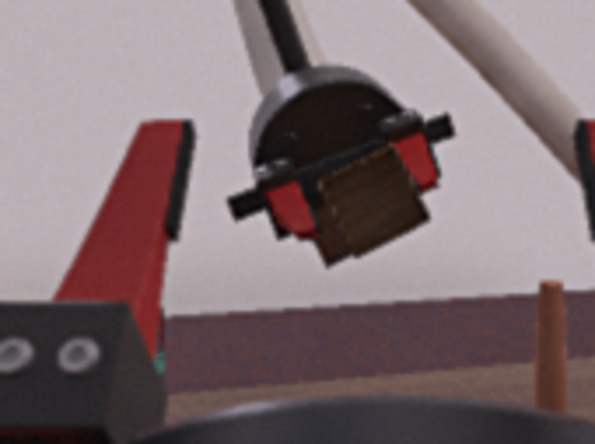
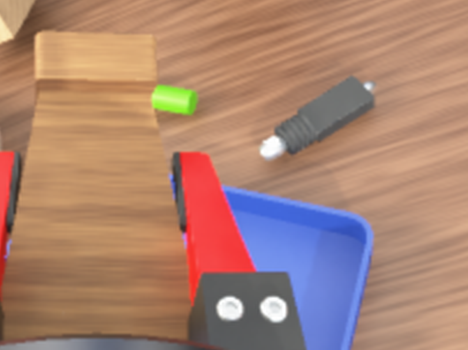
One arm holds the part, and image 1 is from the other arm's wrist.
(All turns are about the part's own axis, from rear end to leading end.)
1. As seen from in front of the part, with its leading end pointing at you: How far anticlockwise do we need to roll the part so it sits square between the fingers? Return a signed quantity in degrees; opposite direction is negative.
-5
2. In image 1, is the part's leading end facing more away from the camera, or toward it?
Toward
